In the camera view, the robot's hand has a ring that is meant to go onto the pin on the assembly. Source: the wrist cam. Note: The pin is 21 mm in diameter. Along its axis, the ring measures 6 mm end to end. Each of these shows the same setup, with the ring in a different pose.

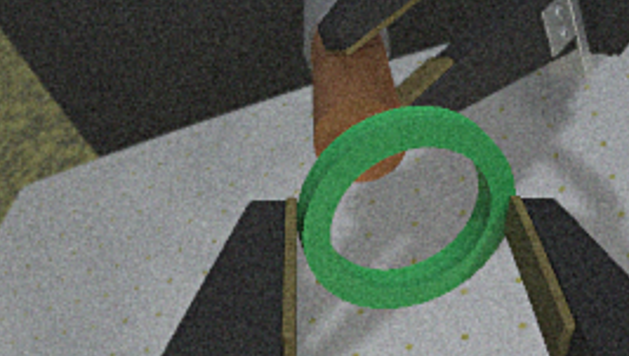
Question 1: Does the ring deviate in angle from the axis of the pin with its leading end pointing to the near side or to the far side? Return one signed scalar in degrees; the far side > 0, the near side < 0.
-3

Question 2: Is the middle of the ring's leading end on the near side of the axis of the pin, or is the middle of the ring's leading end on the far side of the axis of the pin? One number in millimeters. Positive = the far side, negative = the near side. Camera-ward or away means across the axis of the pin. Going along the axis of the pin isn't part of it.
-4.1

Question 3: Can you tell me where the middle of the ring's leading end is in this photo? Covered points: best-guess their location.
[402, 204]

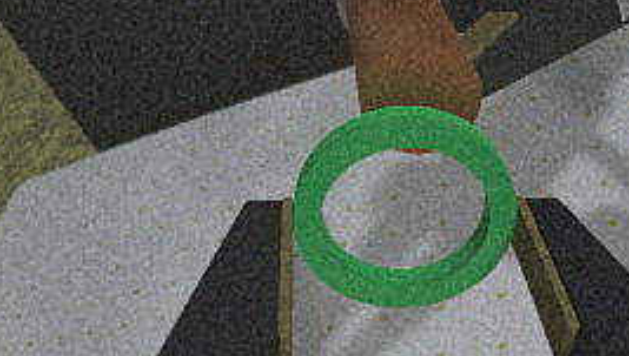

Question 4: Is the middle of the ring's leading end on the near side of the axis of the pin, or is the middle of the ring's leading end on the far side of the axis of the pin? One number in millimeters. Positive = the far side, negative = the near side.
18.3

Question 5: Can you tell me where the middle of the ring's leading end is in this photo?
[403, 203]

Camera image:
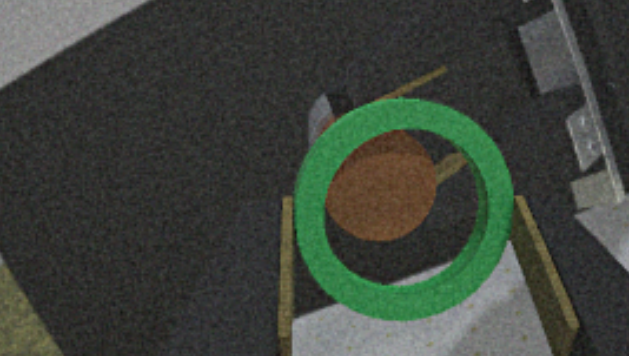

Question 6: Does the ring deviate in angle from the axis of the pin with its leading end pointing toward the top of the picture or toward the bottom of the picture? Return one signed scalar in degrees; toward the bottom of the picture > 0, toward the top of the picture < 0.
0

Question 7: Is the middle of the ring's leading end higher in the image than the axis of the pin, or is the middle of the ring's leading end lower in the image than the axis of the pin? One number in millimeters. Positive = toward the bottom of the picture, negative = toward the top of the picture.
3.7

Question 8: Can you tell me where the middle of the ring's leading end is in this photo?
[400, 207]

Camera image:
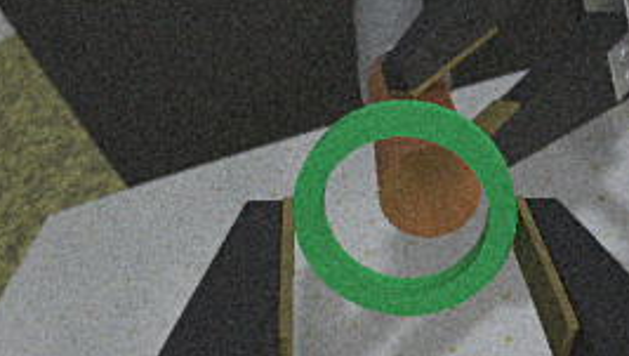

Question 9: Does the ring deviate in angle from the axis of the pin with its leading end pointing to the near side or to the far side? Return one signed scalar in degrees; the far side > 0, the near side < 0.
9

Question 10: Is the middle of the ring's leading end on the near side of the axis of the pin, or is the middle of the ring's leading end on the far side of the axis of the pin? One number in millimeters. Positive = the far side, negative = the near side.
-7.3

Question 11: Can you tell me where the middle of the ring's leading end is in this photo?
[405, 205]
